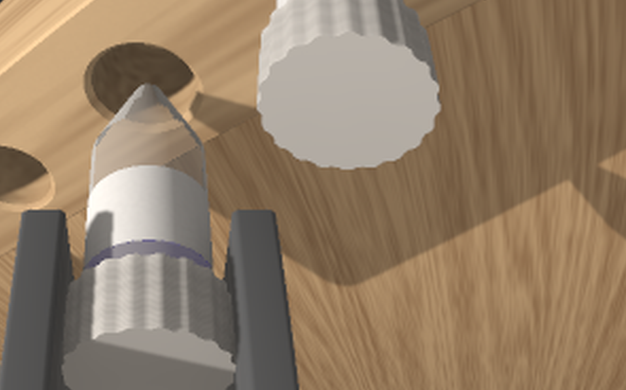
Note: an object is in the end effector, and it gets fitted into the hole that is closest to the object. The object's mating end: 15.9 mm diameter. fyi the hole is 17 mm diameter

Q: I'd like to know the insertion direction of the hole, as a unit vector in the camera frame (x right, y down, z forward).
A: [0.14, -0.82, 0.55]
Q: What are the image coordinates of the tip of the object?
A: [148, 93]
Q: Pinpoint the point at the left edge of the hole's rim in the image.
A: [90, 79]
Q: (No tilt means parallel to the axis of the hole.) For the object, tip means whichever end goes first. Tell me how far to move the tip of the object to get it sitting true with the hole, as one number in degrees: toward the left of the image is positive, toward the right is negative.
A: -7.3°
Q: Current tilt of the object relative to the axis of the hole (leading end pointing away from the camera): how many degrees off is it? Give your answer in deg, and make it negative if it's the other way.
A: +4.2
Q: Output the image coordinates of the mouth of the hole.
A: [142, 89]
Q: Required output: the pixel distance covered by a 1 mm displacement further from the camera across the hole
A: 4.6
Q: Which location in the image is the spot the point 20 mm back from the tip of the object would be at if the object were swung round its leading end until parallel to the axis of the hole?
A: [128, 190]
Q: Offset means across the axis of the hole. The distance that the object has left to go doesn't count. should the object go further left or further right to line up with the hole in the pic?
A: further left
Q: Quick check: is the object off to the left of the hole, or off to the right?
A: It's off to the right.
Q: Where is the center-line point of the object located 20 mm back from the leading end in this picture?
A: [148, 186]
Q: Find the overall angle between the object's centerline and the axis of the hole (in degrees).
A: 8.4°
